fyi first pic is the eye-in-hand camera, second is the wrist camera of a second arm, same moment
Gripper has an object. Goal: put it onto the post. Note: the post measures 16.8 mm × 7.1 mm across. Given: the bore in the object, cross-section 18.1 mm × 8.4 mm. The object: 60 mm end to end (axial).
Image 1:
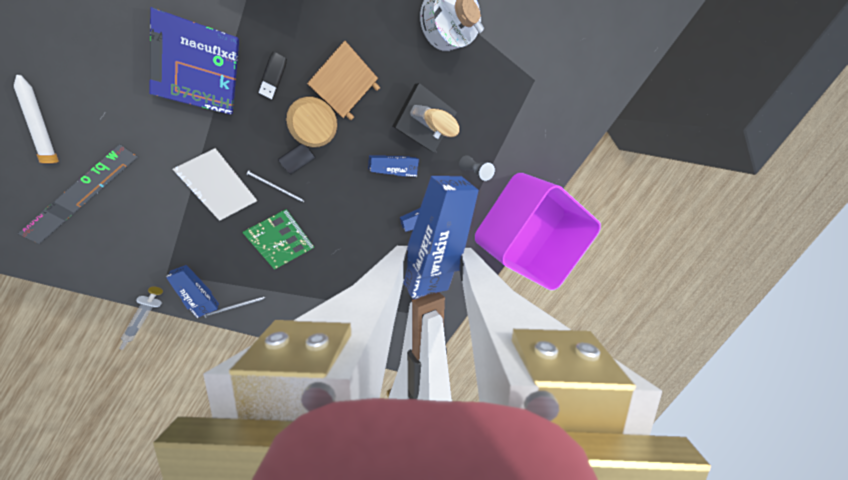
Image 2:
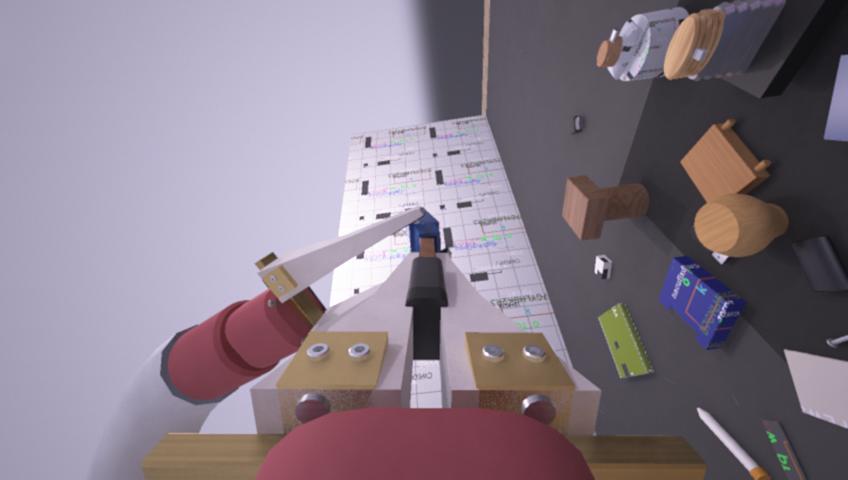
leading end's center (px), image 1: [425, 285]
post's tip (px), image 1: [428, 298]
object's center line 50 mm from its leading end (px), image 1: [449, 202]
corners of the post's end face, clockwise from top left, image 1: [411, 300], [437, 290], [445, 297], [418, 307]
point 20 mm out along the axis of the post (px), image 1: [429, 266]
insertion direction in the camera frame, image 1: [-0.02, 0.90, 0.43]
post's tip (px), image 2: [427, 253]
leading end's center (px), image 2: [430, 250]
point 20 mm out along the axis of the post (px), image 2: [427, 242]
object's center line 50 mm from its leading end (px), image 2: [416, 222]
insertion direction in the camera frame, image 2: [0.00, 0.25, -0.97]
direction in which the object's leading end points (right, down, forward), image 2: [0.20, 0.36, -0.91]
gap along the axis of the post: 7.8 mm
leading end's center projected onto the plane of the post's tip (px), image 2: [430, 255]
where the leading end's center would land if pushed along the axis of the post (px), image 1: [425, 297]
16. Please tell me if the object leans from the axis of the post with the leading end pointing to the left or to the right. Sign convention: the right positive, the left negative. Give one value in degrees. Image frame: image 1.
-11
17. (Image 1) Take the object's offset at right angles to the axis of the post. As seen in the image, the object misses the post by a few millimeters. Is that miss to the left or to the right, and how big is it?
To the left, 1.9 mm
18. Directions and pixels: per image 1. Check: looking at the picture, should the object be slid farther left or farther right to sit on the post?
Farther right
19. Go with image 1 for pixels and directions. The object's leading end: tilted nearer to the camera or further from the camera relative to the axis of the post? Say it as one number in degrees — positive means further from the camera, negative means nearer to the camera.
6
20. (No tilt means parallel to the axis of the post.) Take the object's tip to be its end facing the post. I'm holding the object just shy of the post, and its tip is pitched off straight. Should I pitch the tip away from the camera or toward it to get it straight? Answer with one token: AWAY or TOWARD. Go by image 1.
TOWARD
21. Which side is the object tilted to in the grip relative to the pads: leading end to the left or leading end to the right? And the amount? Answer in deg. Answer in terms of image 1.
left, 12°
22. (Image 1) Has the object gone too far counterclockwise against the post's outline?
No
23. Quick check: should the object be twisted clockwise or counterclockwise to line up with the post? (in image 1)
counterclockwise
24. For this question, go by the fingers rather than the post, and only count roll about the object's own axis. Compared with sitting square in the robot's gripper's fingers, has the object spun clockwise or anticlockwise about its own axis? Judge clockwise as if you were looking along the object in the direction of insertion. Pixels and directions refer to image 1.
anticlockwise
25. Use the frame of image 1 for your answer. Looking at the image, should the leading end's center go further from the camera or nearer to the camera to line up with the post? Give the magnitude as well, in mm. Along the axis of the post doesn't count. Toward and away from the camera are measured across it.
nearer, 0.8 mm
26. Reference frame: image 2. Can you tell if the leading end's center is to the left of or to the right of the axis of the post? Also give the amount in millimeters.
right, 1.6 mm
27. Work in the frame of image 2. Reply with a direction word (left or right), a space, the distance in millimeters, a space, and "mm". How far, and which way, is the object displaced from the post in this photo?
right 1.6 mm
